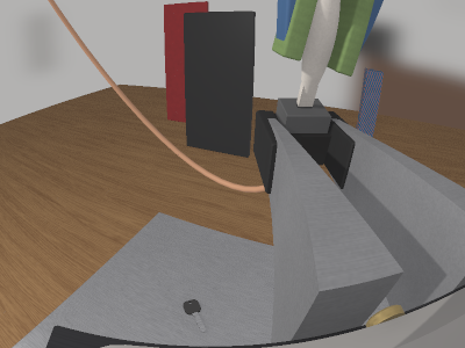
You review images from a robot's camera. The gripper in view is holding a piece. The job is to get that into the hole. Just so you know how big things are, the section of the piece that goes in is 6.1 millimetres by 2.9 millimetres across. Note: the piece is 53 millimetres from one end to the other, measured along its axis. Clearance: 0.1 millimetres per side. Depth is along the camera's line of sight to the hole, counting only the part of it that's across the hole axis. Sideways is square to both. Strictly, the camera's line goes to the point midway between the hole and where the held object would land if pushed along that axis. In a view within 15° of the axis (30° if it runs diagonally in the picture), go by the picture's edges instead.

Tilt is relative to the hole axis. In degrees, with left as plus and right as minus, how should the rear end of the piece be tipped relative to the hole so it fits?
+4°
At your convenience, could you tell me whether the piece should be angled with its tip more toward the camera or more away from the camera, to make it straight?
Toward
